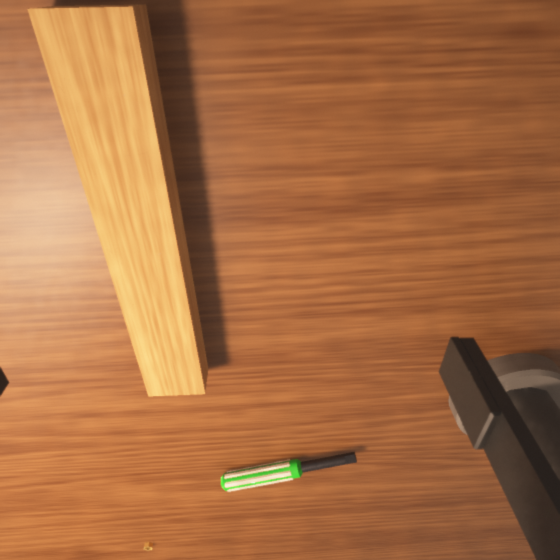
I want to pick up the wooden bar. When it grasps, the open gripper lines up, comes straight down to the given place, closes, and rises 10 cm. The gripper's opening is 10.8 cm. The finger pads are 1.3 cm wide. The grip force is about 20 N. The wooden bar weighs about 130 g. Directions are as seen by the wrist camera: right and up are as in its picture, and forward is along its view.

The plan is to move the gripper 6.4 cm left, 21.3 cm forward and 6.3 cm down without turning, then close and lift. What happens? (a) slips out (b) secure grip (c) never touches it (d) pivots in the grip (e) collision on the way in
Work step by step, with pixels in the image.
Open fingertips: (107, 389) and (249, 386)
Their height above the table: 0.8 cm
Way in: clear.
Between the pads: nothing. They close 0.3 cm to the side of it.
Answer: c
